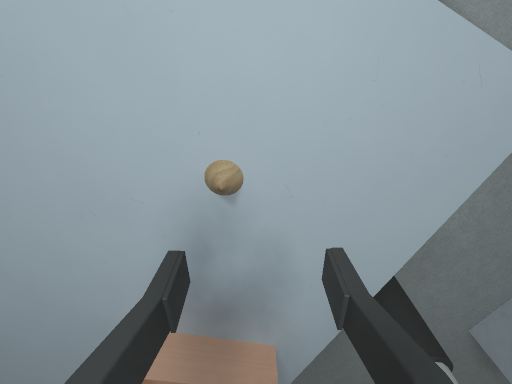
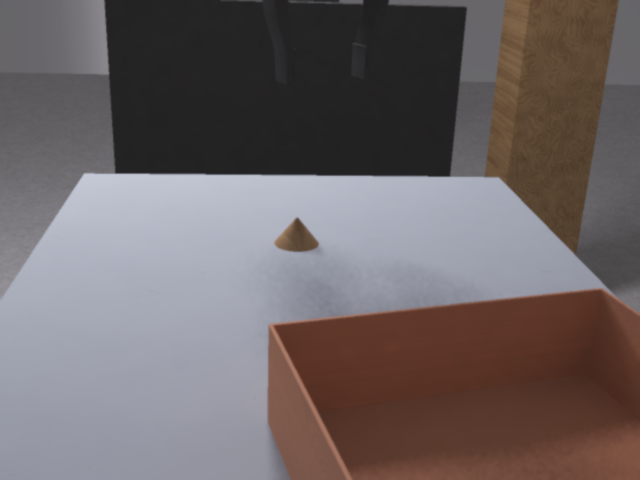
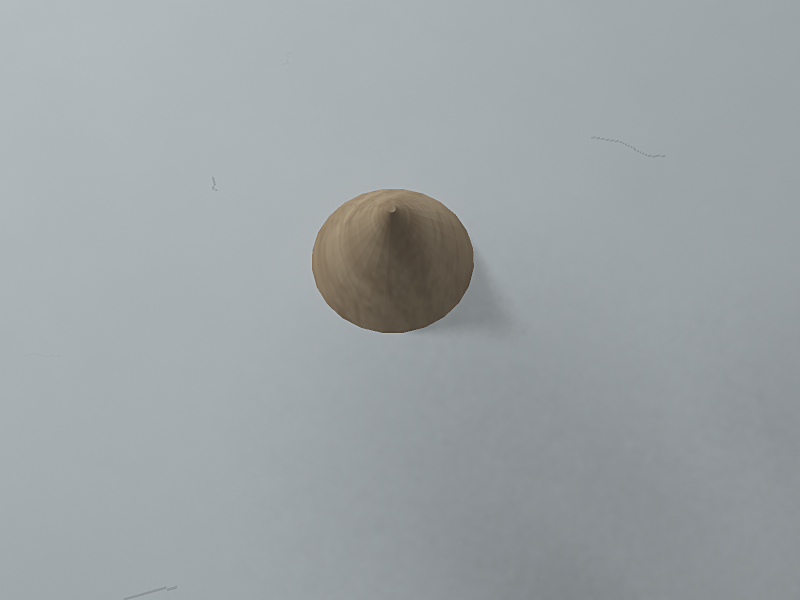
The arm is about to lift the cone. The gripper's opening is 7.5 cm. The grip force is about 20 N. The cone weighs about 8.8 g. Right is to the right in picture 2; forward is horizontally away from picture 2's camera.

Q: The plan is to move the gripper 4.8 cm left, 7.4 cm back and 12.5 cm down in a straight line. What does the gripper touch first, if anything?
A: Nothing
